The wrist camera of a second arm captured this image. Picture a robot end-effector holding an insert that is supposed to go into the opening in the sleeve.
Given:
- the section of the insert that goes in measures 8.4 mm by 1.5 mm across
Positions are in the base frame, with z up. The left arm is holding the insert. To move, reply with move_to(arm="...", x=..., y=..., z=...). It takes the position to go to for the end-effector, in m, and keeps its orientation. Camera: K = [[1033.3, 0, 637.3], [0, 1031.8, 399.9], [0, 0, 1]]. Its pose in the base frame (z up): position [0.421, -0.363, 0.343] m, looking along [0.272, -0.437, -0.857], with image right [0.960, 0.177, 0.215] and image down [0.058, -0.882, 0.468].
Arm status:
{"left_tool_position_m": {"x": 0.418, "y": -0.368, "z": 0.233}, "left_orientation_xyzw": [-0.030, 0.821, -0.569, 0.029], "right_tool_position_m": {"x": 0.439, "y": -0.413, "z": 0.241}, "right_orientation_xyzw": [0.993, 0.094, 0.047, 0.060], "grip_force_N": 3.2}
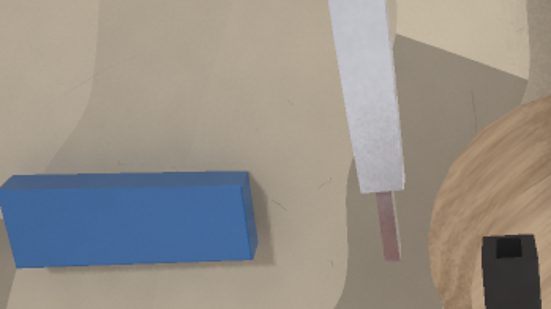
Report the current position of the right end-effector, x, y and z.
{"x": 0.439, "y": -0.413, "z": 0.241}

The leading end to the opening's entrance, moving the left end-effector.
move_to(arm="left", x=0.430, y=-0.367, z=0.231)
